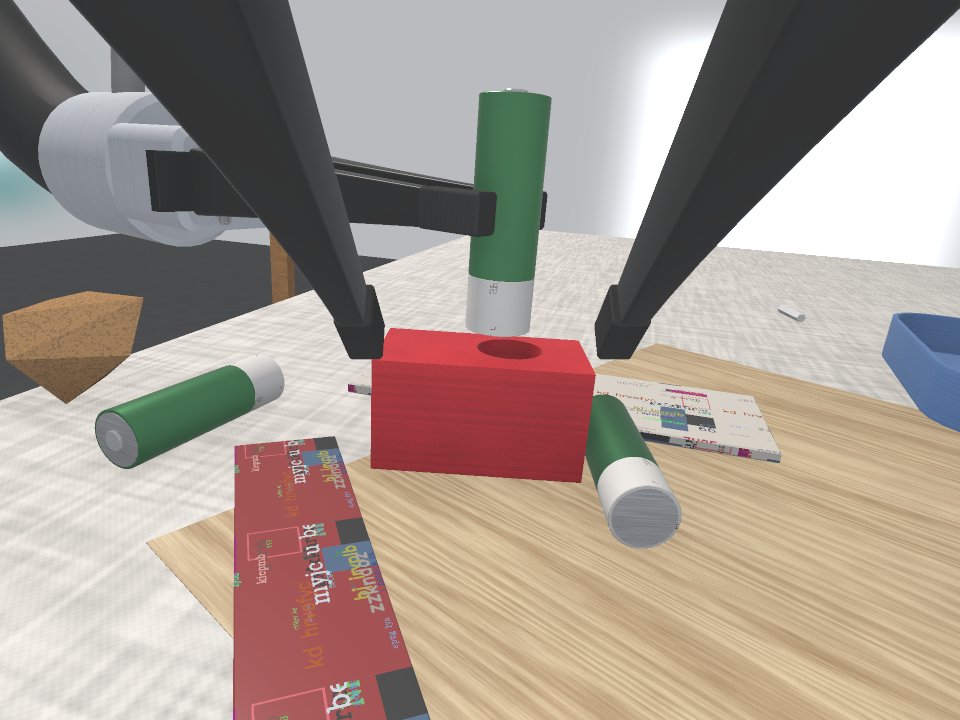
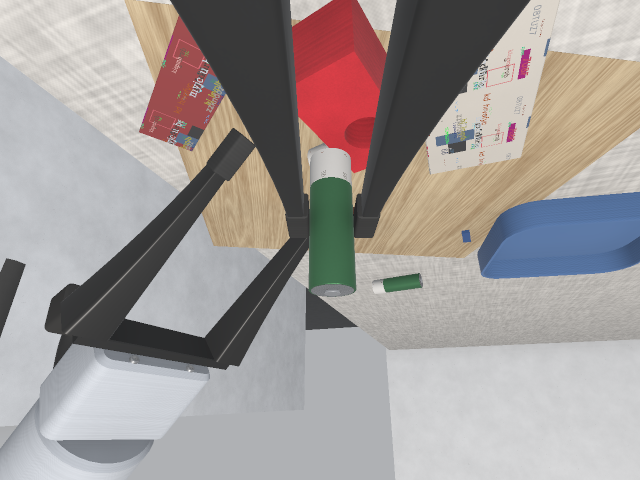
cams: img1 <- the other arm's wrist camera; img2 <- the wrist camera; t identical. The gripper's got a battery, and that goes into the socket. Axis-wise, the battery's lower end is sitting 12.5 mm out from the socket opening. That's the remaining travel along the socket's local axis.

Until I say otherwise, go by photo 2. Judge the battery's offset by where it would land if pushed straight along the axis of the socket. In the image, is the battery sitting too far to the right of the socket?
No
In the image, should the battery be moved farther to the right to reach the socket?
Yes
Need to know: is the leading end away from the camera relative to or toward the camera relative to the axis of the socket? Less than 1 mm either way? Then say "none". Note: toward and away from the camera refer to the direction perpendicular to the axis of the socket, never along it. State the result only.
Away
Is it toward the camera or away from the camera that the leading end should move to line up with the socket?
Toward
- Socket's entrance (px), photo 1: [509, 348]
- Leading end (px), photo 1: [497, 328]
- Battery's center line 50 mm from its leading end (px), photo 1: [509, 167]
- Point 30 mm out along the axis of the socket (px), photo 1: [516, 266]
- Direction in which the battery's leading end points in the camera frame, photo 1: [-0.06, 0.95, 0.32]
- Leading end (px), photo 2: [330, 160]
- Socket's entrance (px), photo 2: [367, 133]
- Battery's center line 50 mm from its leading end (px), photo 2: [331, 249]
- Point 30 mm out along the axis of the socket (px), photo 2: [370, 182]
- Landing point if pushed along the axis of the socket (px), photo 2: [330, 141]
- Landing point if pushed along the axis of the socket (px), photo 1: [494, 364]
